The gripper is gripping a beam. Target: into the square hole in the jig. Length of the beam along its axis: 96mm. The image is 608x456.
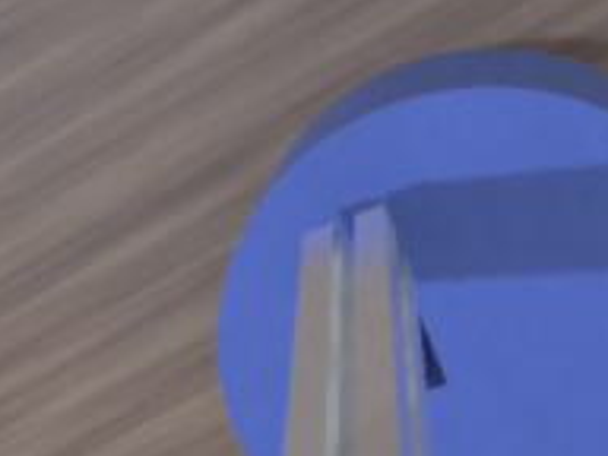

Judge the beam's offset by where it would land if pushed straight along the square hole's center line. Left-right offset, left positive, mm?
6.4 mm

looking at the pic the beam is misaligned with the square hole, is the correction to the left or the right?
to the right

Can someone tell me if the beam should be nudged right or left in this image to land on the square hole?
It should be nudged right.

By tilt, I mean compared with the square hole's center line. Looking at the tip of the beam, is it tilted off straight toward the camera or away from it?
Away

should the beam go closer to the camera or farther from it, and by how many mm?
farther from the camera, 15.0 mm

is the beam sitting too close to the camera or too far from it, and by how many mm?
too close to the camera, 15.0 mm

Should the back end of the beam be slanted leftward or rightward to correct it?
It should be slanted leftward.

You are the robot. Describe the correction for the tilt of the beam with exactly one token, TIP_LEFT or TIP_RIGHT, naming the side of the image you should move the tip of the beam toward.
TIP_RIGHT

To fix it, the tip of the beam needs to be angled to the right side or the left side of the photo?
It needs to be angled to the right side.
